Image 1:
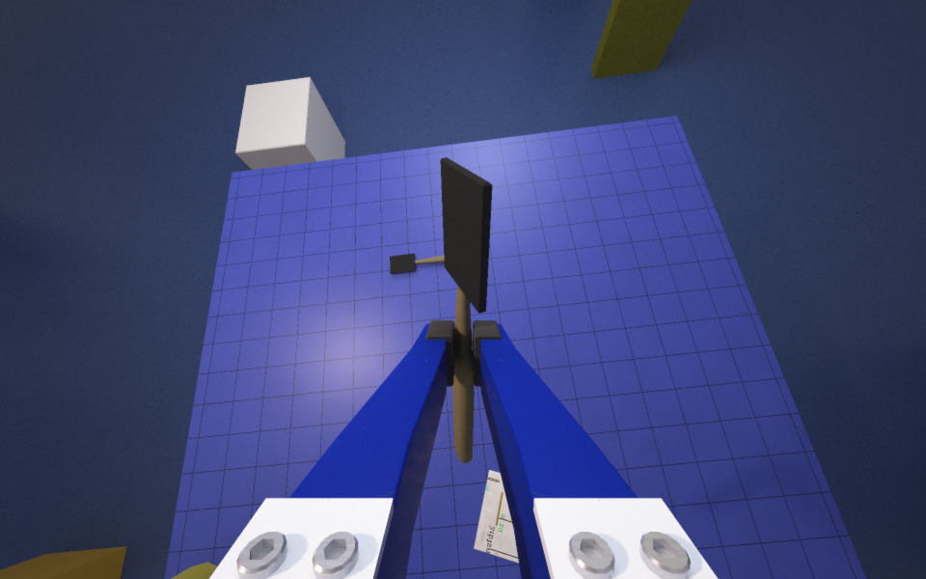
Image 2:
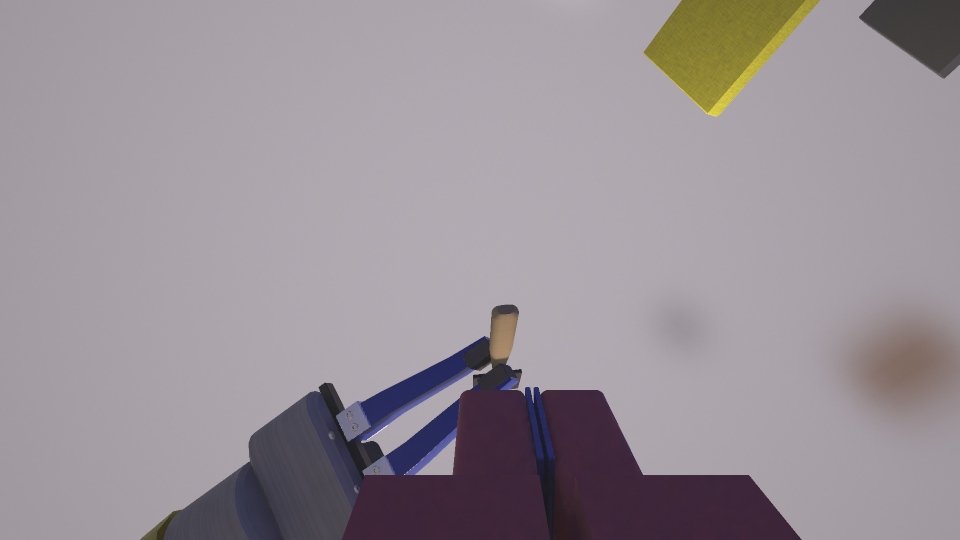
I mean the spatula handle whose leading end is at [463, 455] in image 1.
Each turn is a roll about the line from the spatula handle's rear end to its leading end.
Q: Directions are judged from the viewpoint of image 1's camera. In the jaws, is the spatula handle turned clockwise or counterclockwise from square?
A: Counterclockwise
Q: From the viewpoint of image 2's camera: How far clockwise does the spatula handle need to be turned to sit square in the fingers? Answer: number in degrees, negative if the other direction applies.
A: -23.3
